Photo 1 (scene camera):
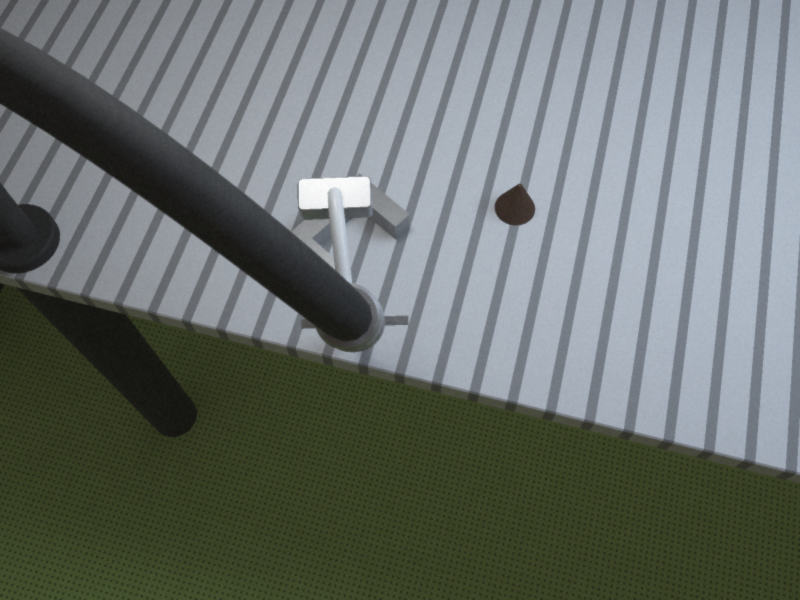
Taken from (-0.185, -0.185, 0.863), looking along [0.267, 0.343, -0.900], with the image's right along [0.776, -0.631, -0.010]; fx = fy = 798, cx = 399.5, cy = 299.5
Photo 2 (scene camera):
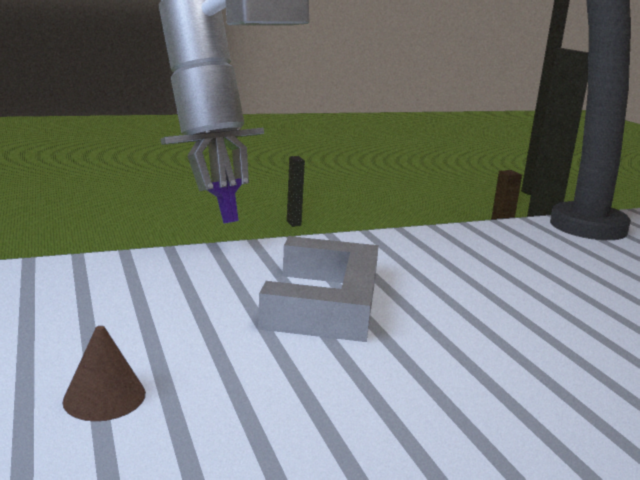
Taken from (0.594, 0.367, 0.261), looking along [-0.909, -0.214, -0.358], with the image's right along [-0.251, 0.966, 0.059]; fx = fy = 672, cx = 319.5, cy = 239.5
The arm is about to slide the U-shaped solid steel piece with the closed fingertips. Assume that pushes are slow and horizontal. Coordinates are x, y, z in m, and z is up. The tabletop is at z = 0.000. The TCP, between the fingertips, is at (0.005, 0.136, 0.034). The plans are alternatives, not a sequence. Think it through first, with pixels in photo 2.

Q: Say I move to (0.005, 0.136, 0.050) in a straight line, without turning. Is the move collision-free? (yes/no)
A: Path of the gripper's tip: (231, 222) to (231, 206)
Height above the table: 0.034 m to 0.050 m
Nothing is in the way.
Answer: yes

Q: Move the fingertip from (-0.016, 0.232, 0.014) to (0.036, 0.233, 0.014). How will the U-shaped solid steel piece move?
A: Center of mass: (334, 284)
Path: (328, 247) to (315, 266)
Looking along the push, its line passes 0.027 m right of the center of mass.
Pushing on the right turns it counterclockwise.
Answer: It slides, and turns counterclockwise by about 10° (seen from above).

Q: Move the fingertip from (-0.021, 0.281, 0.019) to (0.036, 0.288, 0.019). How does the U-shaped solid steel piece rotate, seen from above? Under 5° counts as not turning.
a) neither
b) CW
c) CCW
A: Center of mass: (334, 284)
Path: (378, 248) to (374, 270)
Looking along the push, its line passes 0.033 m left of the center of mass.
Pushing on the left turns it clockwise.
Answer: b
